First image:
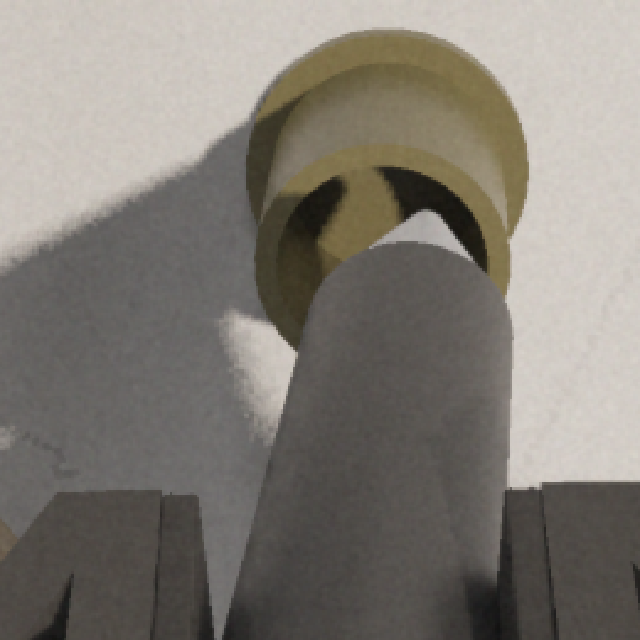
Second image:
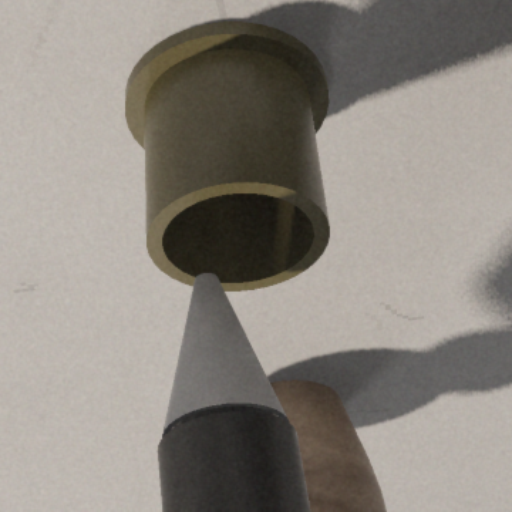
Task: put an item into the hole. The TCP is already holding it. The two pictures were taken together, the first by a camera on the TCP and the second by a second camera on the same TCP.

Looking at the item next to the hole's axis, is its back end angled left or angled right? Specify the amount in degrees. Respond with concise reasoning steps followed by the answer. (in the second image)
Tip at [206, 279]
20 mm back along its center line: [231, 478]
If it were straight, that would be at [218, 479]
The difference has a component of 13.6 px right
At about 11.98 px/mm, that's 13.6 / 11.98 = 1.1 mm
Its back end leans asin(1.1 / 20) = 3° that way, so its tip points left
Answer: 3° right

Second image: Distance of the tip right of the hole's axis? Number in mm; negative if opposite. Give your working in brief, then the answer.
Tip at [206, 279], hole at [238, 240]
Gap along the axis ≈ 1.8 mm
Pushed straight in, it lands at [205, 263]
Its miss has a component of 34.4 px left
Scale that way ≈ 10.48 px/mm
Offset = 34.4 / 10.48 = 3.3 mm
Answer: -3.3

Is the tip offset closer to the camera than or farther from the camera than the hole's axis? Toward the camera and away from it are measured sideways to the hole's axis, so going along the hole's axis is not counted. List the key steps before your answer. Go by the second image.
The second image: tip at [206, 279], hole at [238, 240]
The first image: tip at [426, 226], hole at [382, 268]
Let g be the gap along the axis, d the offset away from the second image's camera, and s the offset to the right in the second image
s ≈ -3.3 mm
In the second image it looks 3.5 mm out along the axis: 0.81 g + 0.59 d + 0.01 s = 3.5
In the first image it looks -2.8 mm out along the axis: 0.4 g - 0.91 d + 0.14 s = -2.8
Solving: g = 1.9 mm, d = 3.4 mm
Answer: farther

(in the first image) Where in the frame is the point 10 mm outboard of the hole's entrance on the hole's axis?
[378, 332]

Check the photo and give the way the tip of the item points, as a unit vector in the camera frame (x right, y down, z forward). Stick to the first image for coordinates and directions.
[0.09, -0.55, 0.83]

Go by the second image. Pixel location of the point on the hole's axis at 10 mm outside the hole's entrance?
[245, 332]

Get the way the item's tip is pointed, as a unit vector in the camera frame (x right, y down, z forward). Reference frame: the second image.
[-0.08, -0.77, 0.64]

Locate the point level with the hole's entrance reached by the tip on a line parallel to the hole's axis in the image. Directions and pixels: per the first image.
[426, 216]
